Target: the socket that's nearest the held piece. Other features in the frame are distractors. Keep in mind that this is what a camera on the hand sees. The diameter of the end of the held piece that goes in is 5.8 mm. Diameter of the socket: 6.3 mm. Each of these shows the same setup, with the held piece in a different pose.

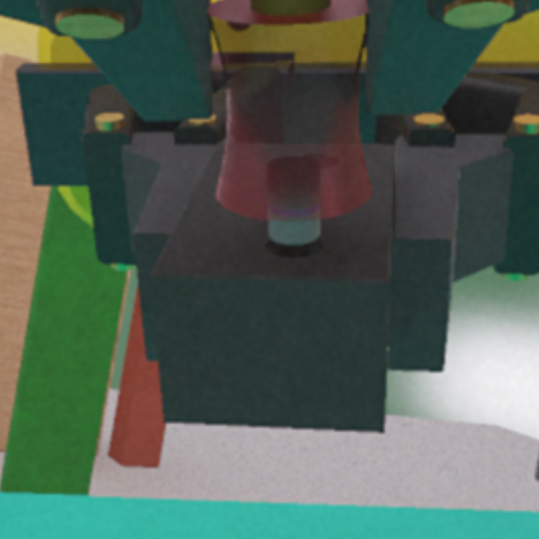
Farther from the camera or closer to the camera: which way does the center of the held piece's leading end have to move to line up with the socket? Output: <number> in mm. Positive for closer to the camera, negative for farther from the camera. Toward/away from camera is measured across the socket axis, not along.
0.0
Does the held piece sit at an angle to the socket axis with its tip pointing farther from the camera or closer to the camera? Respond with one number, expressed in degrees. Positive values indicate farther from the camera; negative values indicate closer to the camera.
0.0

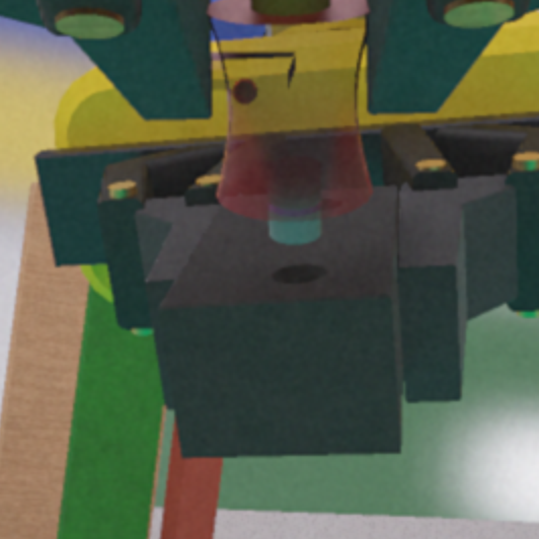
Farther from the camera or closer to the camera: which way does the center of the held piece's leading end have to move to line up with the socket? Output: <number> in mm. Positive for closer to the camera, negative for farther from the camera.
-1.4
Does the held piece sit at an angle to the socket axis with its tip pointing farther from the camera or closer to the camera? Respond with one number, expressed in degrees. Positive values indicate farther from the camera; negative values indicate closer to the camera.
6.5

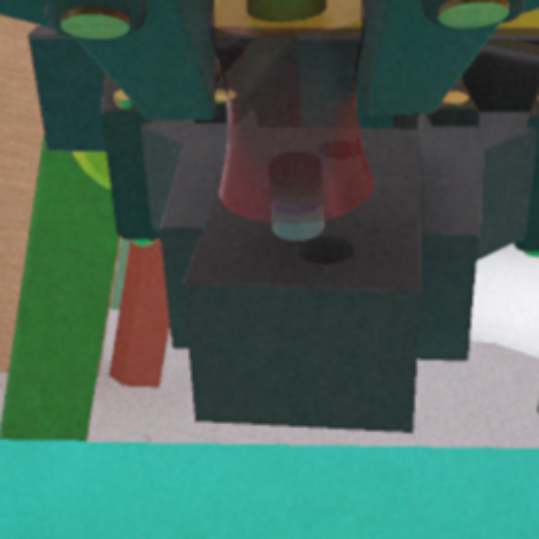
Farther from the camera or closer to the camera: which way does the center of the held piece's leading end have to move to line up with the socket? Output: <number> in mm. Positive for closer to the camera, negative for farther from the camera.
1.9
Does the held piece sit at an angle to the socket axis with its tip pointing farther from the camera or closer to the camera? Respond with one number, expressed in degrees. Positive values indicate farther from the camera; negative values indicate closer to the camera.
0.0

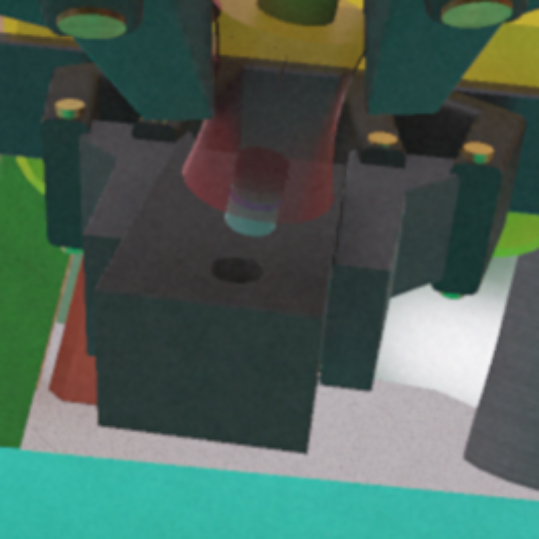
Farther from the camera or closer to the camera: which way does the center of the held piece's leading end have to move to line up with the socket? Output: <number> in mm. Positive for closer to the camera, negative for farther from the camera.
0.4
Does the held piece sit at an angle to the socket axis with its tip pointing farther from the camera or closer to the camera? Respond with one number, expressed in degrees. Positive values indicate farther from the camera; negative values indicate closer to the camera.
3.5

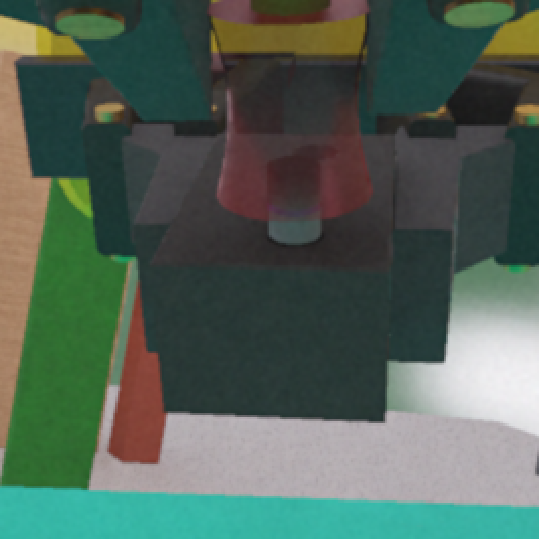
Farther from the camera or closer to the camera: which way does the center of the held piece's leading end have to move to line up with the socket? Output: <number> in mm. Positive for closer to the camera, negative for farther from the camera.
0.0
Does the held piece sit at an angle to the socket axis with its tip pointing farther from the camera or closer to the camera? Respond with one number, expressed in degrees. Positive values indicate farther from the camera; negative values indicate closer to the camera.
0.0
